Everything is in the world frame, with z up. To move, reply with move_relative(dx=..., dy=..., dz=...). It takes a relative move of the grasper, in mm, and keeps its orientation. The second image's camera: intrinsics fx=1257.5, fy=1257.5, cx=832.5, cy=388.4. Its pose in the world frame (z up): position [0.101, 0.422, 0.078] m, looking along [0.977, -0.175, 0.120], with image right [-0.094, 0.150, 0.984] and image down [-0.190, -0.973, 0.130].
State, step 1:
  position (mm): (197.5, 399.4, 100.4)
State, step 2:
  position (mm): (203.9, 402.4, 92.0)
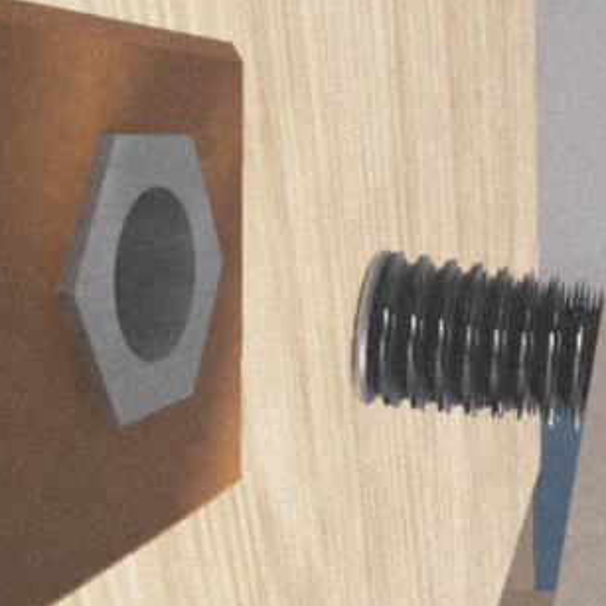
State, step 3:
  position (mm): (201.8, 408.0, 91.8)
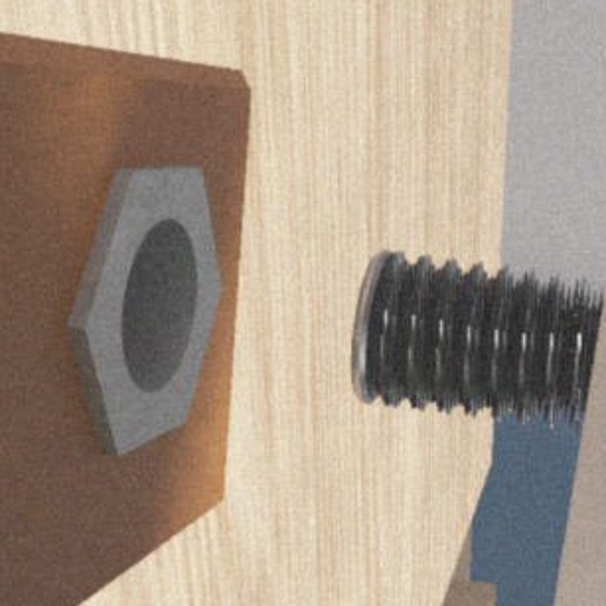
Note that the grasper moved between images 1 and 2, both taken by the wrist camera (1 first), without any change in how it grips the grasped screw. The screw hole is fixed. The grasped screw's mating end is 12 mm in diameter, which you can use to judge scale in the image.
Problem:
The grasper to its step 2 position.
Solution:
move_relative(dx=2.1, dy=-5.6, dz=0.2)
